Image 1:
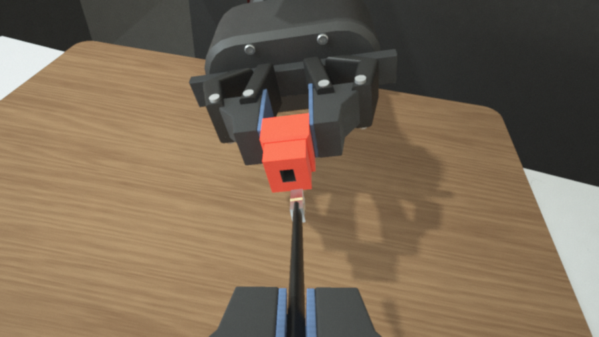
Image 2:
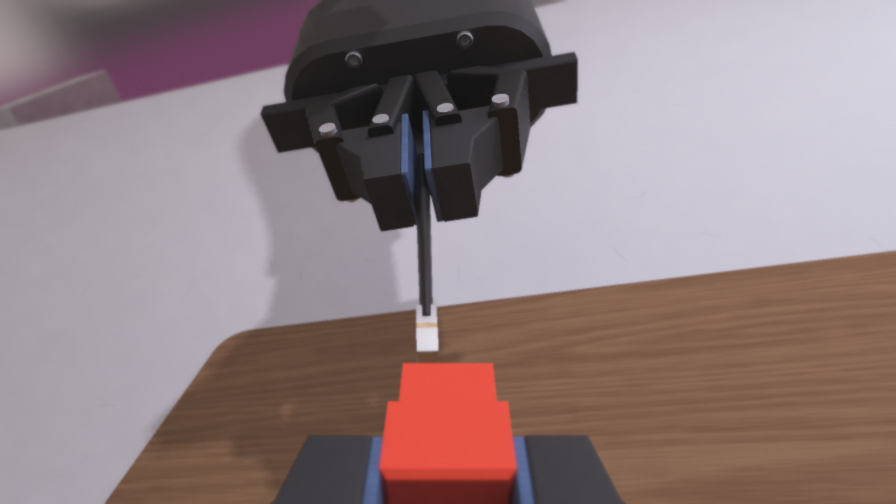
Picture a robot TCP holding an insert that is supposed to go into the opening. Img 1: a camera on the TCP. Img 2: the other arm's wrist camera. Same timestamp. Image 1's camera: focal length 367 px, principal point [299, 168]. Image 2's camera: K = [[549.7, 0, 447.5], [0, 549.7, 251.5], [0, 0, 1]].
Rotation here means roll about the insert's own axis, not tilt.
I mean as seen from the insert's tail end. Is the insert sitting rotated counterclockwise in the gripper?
yes
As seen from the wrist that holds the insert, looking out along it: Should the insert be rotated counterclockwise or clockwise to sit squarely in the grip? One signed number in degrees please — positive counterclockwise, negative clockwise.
-10
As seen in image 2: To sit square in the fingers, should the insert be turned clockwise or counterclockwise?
counterclockwise
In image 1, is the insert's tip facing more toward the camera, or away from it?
away
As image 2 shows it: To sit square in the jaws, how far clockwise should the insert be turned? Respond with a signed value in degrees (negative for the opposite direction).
-10
